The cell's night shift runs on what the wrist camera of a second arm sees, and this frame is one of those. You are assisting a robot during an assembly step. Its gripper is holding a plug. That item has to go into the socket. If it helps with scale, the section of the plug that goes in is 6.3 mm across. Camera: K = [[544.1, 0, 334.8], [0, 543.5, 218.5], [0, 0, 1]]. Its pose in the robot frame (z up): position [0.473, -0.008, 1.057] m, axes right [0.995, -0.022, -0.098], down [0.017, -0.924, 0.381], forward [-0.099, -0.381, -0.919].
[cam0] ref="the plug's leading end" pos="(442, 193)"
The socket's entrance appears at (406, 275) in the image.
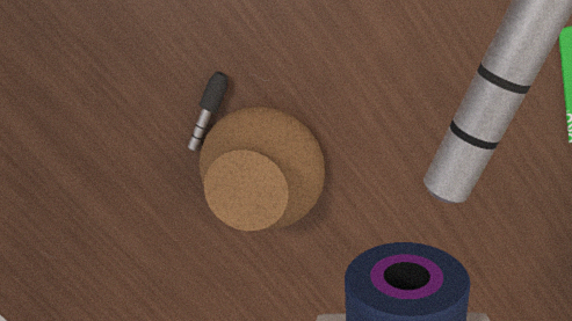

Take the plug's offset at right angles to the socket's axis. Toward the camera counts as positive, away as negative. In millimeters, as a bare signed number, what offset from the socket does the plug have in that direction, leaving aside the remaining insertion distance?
1

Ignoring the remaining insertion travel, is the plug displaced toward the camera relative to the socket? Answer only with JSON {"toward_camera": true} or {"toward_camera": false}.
{"toward_camera": true}

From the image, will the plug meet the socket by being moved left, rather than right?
Yes

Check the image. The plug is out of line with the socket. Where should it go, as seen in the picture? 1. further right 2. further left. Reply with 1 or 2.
2

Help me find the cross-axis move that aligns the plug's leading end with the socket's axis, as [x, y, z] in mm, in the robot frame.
[-4.3, 0.2, -1.2]

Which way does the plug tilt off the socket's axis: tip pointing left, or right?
left

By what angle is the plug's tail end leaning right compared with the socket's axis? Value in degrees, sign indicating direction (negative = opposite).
21

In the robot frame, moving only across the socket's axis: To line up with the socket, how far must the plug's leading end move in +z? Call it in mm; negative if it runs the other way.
-1

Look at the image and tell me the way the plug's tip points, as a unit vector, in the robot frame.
[-0.36, -0.92, -0.17]

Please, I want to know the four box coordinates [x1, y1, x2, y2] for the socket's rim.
[383, 261, 430, 290]

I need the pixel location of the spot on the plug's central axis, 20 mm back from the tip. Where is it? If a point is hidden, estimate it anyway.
(517, 52)

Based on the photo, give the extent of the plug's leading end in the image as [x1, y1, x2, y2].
[427, 184, 457, 203]

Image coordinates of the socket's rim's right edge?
(430, 277)

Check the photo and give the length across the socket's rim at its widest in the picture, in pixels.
47 px

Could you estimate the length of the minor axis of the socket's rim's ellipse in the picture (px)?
29 px

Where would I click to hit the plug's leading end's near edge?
(442, 201)

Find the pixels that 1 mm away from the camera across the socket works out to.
4.1

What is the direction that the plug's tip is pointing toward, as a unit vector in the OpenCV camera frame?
[-0.32, 0.78, 0.54]

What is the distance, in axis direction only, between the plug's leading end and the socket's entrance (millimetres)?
15 mm

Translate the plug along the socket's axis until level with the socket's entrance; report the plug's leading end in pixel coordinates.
(435, 281)

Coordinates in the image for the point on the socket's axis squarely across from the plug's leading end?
(410, 188)
